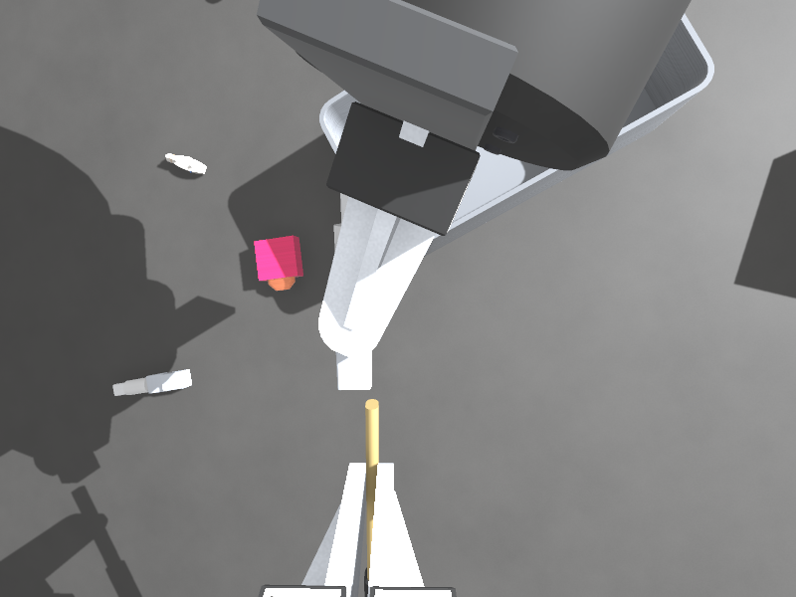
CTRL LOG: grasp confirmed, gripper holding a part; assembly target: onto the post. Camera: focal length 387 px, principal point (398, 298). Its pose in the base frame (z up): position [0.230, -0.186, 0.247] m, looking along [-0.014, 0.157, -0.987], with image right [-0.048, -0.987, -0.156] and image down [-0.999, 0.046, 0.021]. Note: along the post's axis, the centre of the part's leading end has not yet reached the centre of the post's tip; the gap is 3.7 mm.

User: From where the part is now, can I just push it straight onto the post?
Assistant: Not yet. Turn the part 2° clockwise, as seen from its tail end. Move the part 5 mm right and 7 mm towards the camera. Then push it straight on.

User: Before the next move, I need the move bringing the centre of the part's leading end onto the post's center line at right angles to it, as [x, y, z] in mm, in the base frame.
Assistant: [-2.2, -6.2, 5.7]

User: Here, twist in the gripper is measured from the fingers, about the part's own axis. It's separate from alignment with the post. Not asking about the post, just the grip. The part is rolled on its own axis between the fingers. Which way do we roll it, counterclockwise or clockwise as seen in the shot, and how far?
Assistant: Clockwise, 11°

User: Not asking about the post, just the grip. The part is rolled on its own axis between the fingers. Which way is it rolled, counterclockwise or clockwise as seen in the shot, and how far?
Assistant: Counterclockwise, 11°

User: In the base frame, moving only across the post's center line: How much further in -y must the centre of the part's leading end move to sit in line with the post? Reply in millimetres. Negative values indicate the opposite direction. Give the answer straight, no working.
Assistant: +6

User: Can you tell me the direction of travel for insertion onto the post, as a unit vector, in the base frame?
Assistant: [-0.96, 0.10, -0.26]

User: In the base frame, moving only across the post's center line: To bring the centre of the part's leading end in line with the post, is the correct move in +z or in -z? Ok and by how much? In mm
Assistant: +z, 6 mm
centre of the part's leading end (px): (355, 380)
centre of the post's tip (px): (372, 404)
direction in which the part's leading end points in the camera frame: [0.00, 0.96, 0.27]
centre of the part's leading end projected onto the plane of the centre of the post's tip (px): (355, 391)
